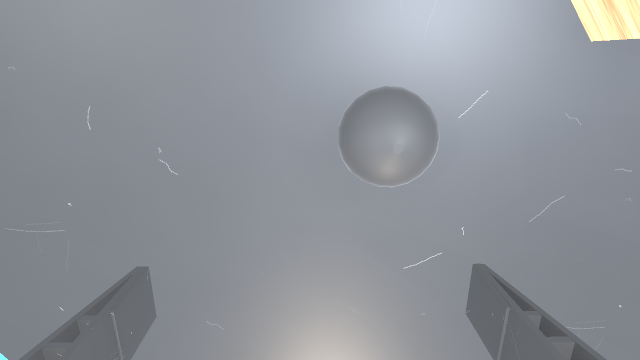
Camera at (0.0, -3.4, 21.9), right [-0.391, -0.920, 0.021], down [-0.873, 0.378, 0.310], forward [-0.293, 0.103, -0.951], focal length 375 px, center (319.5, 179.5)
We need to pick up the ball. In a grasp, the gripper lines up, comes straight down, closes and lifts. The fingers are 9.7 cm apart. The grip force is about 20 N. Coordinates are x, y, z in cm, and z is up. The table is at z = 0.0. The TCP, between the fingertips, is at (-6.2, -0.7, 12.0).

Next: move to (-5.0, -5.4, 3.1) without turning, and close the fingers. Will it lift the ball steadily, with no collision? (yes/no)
yes
